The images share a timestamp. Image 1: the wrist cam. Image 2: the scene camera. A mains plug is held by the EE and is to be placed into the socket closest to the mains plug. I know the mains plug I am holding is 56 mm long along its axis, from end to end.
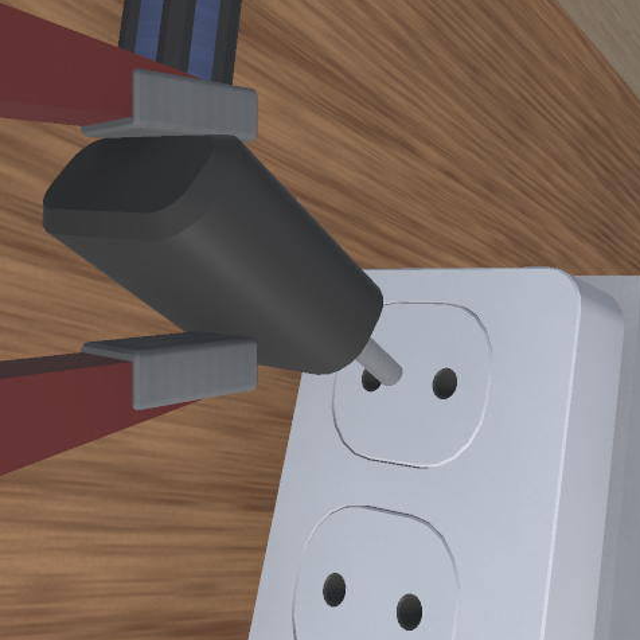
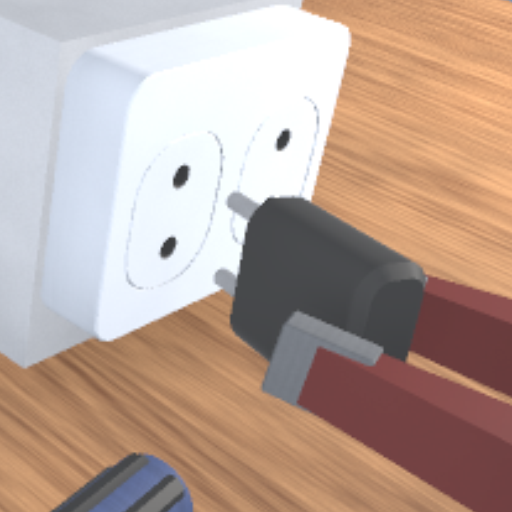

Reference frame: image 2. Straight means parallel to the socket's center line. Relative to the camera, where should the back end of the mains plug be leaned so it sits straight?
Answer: Away from the camera
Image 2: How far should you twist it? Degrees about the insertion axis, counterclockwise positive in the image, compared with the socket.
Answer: +2
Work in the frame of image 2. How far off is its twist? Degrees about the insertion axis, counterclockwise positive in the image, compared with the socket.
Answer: -2
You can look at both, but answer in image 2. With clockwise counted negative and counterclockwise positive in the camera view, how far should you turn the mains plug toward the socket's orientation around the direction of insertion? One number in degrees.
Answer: +2°
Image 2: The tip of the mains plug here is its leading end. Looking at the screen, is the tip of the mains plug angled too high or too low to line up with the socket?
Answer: Too high
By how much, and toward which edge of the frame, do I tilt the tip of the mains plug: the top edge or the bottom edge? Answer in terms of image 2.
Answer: 5° toward the bottom edge
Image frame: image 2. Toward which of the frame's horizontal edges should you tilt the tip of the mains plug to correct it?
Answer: Toward the bottom edge
